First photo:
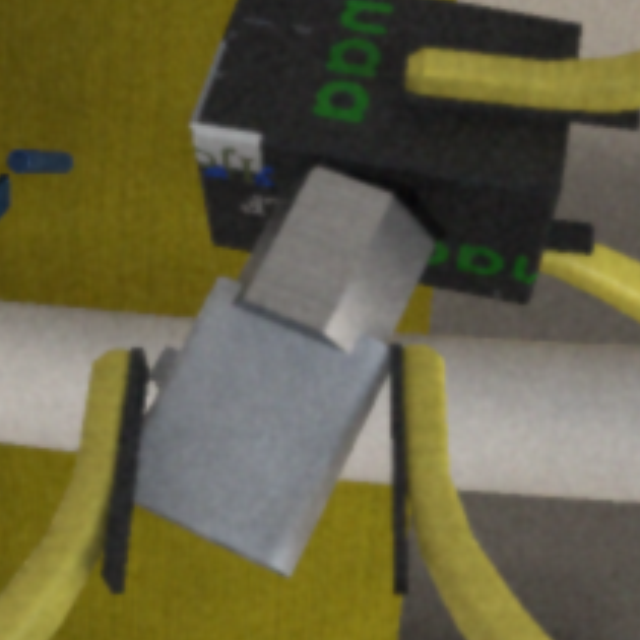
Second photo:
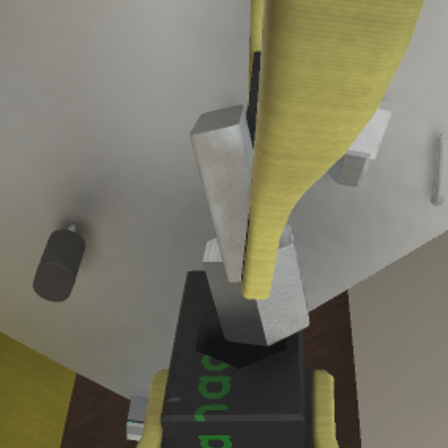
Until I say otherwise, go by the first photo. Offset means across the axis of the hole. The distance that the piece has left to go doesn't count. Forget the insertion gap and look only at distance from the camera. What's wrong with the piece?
Too close to the camera.
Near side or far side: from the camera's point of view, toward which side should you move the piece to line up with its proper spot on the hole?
Far side
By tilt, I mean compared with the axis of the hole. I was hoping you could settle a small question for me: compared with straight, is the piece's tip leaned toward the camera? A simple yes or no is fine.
Yes
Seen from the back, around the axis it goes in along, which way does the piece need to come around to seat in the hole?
Clockwise
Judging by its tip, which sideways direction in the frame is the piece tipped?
Right
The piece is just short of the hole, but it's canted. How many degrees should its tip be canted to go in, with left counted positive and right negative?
+12°
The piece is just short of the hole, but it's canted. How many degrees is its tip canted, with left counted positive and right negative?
-12°
